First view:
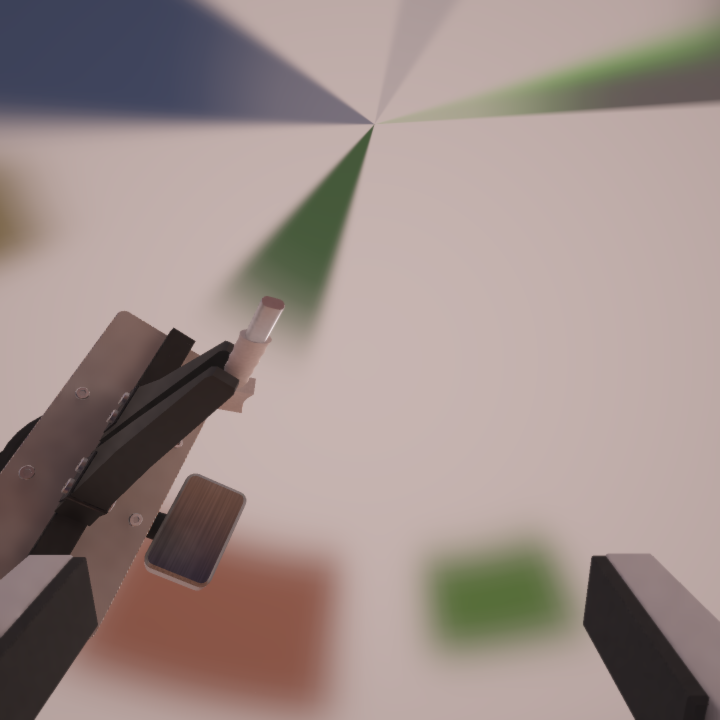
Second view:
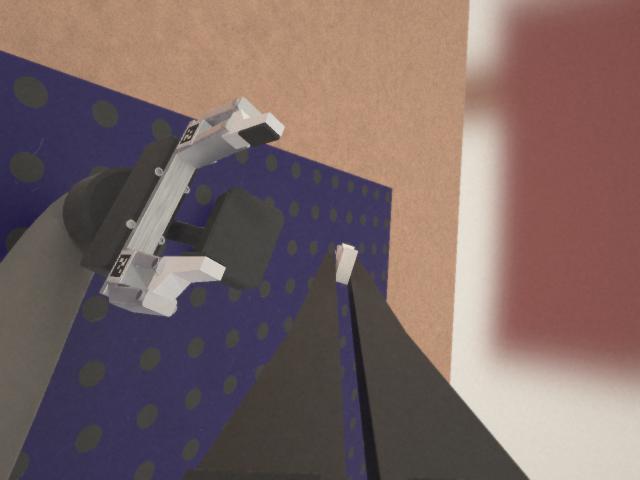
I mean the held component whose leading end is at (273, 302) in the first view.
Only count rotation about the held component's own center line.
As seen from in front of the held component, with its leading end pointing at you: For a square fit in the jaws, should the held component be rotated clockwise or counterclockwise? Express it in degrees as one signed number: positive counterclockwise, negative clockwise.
-16

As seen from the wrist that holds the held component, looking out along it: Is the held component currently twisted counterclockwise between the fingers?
No

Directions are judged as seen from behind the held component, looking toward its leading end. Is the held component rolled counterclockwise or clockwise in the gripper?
Clockwise

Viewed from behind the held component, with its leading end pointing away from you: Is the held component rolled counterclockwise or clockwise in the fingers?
Clockwise
